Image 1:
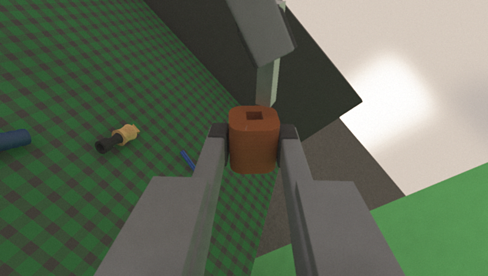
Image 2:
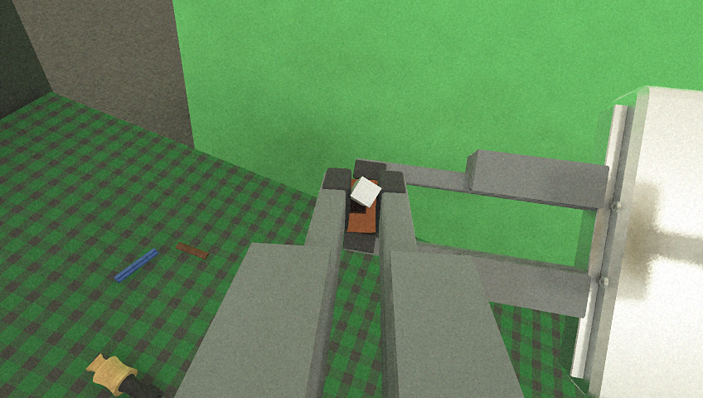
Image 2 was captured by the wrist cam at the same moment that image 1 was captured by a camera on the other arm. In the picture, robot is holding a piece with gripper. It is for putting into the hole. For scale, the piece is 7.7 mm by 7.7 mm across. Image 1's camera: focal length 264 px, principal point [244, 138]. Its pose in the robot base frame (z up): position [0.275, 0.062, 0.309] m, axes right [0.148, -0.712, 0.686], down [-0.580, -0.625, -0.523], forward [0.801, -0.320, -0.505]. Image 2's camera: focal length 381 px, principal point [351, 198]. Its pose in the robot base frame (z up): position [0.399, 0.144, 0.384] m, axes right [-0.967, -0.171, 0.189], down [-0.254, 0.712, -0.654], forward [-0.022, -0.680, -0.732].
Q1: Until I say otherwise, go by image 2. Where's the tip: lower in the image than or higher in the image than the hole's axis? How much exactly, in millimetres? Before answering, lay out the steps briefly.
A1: Tip at [358, 193], hole at [357, 204]
Gap along the axis ≈ 7.4 mm
Pushed straight in, it lands at [358, 193]
Its miss has a component of 11.3 px up in the image
Scale that way ≈ 2.1 px/mm
Offset = 11.3 / 2.1 = 5.4 mm
Answer: 5.4 mm higher
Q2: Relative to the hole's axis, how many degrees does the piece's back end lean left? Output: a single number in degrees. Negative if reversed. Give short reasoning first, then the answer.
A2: Tip at [358, 193]
30 mm back along its center line: [362, 192]
If it were straight, that would be at [360, 192]
The difference has a component of 2.9 px right
At about 2.64 px/mm, that's 2.9 / 2.64 = 1.1 mm
Its back end leans asin(1.1 / 30) = 2° that way, so its tip points left
Answer: -2
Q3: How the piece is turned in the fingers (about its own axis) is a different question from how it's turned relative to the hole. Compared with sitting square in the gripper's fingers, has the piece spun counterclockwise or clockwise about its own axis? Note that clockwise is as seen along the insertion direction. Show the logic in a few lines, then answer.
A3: Across its tip, its midline runs from [353, 200] to [362, 186]
Square in the fingers, that would run from [357, 201] to [358, 184]
So it's rolled about 29° clockwise
Answer: Clockwise
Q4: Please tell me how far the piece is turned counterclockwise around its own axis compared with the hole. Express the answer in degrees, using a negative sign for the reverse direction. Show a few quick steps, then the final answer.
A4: Across its tip, its midline runs from [353, 200] to [362, 186]
Matched to the hole, that would run from [357, 201] to [358, 184]
So it's rolled about 29° clockwise
Answer: -29
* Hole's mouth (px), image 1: [254, 115]
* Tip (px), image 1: [265, 102]
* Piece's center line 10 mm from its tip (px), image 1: [267, 83]
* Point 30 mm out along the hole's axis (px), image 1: [256, 57]
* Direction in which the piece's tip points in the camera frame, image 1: [-0.02, 0.80, 0.60]
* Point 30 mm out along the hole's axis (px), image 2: [359, 206]
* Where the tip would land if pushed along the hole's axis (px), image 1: [264, 115]
